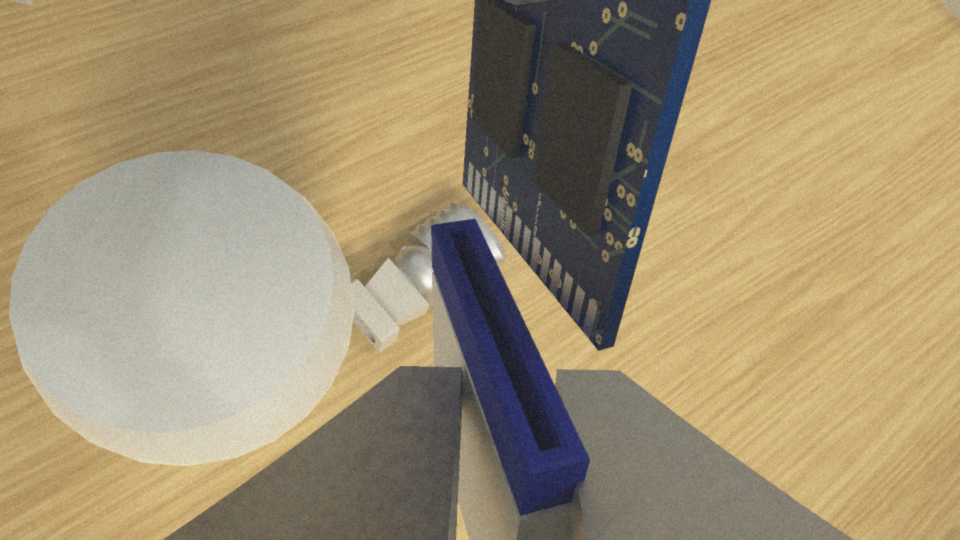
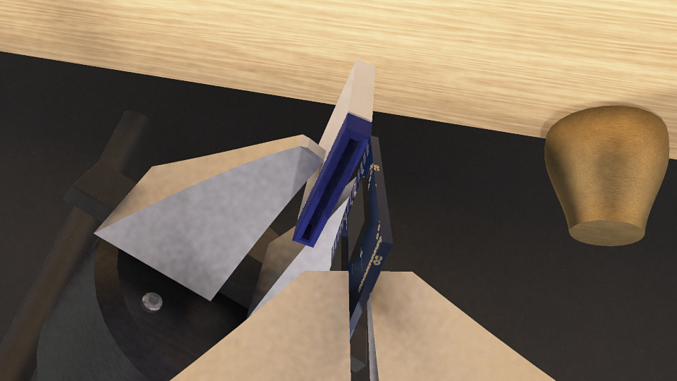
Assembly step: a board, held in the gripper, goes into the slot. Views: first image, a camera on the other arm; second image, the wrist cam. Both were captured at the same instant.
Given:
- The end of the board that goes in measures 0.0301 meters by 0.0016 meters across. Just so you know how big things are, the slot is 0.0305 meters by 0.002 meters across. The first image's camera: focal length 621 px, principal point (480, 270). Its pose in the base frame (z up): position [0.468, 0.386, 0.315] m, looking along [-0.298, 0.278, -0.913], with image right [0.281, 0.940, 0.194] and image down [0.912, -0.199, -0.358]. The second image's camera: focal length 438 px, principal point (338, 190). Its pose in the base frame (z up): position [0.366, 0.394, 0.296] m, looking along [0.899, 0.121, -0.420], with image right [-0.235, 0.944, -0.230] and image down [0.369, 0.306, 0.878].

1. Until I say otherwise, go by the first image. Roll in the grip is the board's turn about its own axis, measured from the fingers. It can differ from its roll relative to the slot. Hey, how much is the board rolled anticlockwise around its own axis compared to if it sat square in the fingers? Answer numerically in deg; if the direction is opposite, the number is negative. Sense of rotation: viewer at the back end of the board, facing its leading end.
-15
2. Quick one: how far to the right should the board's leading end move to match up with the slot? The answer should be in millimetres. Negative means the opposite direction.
-2.4
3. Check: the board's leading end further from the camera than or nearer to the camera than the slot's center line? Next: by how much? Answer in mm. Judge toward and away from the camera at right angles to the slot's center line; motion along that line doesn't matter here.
further, 5.9 mm
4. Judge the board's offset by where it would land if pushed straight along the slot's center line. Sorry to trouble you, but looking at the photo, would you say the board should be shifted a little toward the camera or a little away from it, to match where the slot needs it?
toward
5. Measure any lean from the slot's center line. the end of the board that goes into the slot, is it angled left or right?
left
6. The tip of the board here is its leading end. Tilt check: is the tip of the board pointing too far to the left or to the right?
left
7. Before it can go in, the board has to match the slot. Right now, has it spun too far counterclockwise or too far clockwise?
counterclockwise
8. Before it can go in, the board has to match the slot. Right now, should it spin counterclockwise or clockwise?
clockwise
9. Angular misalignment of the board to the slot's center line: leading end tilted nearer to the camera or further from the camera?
nearer
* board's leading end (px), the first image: (525, 253)
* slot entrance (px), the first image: (496, 318)
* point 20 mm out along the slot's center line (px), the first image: (509, 141)
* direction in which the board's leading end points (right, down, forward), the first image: [-0.08, 0.80, 0.60]
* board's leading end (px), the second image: (352, 197)
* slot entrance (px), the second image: (327, 195)
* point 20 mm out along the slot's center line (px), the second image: (315, 260)
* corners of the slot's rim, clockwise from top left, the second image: (350, 139), (359, 142), (308, 241), (301, 239)
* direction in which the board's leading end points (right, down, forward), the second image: [0.01, -0.57, 0.82]
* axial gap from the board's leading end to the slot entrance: 3.8 mm
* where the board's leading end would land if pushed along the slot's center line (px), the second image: (353, 187)
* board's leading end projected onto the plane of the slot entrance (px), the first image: (522, 281)
